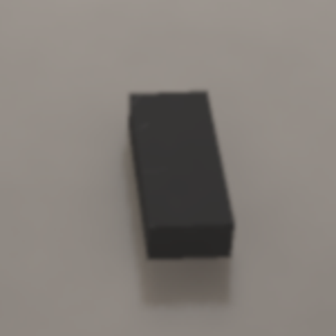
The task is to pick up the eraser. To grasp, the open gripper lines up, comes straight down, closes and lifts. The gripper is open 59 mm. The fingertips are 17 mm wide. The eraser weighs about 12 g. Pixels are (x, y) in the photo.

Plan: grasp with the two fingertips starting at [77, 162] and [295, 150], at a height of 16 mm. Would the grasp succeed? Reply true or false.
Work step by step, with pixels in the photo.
Way in: clear.
Between the pads: nothing. They close 4 mm short of it.
Answer: false
